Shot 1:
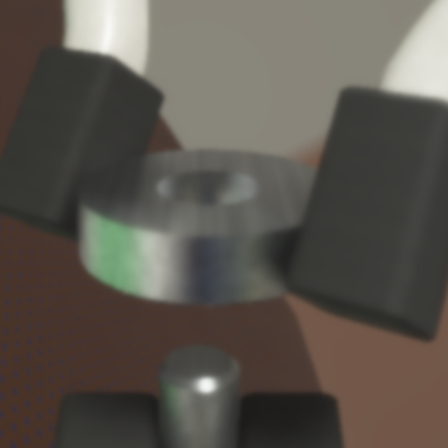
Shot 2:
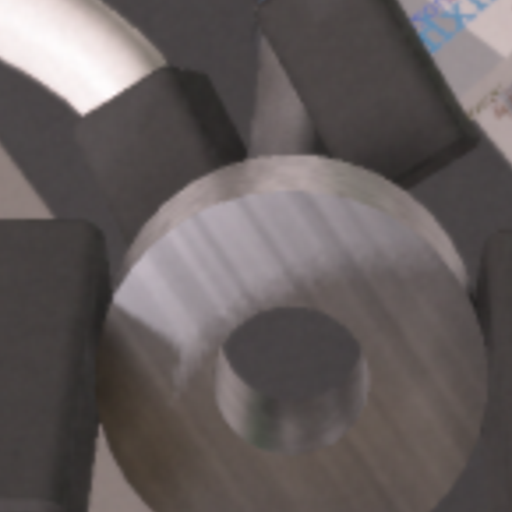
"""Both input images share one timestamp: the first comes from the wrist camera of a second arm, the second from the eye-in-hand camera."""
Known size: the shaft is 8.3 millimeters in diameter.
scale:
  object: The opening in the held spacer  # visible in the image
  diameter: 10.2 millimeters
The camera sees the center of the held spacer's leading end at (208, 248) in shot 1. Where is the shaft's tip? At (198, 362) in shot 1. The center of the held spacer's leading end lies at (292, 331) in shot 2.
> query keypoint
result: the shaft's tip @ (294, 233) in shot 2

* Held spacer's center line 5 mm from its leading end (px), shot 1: (208, 200)
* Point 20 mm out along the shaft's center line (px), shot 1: (198, 174)
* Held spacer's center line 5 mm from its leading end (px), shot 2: (291, 369)
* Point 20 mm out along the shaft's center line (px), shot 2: (291, 368)
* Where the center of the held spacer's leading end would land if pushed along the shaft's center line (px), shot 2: (294, 255)
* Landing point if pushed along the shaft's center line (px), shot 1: (208, 354)
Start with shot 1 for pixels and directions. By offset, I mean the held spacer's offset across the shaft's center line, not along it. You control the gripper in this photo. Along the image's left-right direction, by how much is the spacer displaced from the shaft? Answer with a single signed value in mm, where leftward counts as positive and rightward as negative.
-1.0 mm
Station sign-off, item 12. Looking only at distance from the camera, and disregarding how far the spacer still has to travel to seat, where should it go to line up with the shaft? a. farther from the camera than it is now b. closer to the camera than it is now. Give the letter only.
b
